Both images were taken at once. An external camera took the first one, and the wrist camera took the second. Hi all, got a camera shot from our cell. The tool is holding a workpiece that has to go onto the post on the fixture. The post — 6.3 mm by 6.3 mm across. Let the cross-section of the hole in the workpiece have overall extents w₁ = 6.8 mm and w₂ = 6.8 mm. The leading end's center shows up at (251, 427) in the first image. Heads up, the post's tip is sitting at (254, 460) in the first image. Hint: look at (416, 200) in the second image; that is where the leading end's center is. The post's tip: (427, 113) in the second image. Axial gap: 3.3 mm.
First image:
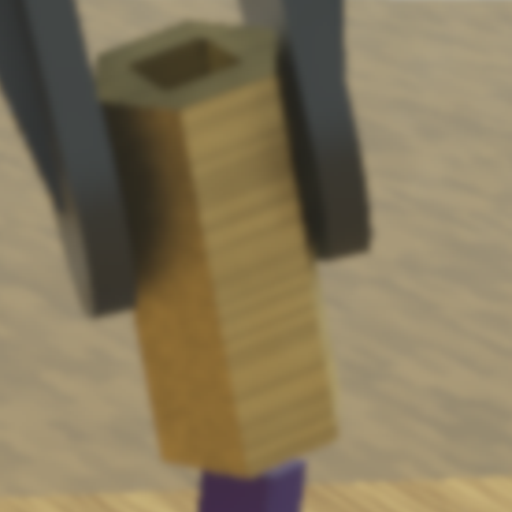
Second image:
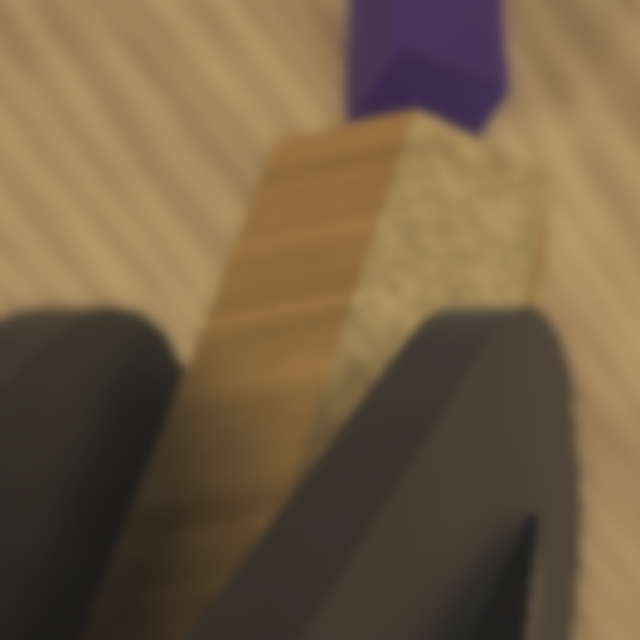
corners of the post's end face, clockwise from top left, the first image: (199, 459), (236, 444), (309, 461), (272, 477)
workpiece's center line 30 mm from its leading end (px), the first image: (186, 72)
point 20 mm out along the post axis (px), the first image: (280, 205)
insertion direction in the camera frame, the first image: [-0.10, 0.99, 0.12]
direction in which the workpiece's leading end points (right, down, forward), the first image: [0.17, 0.92, 0.36]
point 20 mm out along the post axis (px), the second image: (435, 387)
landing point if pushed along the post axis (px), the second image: (415, 159)
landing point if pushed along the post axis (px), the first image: (247, 470)
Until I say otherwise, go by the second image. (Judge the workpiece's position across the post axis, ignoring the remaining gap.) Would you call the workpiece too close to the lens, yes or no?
No
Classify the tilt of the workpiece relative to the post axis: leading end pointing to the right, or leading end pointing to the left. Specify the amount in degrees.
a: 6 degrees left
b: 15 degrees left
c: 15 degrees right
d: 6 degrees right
c
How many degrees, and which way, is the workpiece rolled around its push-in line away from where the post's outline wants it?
35° clockwise.
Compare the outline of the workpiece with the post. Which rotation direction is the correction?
Counterclockwise
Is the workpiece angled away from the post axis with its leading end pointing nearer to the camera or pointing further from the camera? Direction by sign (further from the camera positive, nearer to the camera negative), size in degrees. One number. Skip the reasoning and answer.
-14
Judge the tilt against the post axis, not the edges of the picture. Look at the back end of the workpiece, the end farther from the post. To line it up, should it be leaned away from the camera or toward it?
Toward it
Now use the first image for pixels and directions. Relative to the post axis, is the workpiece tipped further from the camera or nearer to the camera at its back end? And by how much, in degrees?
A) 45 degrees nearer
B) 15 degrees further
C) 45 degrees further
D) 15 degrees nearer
D
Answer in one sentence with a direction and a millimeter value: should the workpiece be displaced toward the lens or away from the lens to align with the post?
It should be displaced 3.0 mm away from the lens.
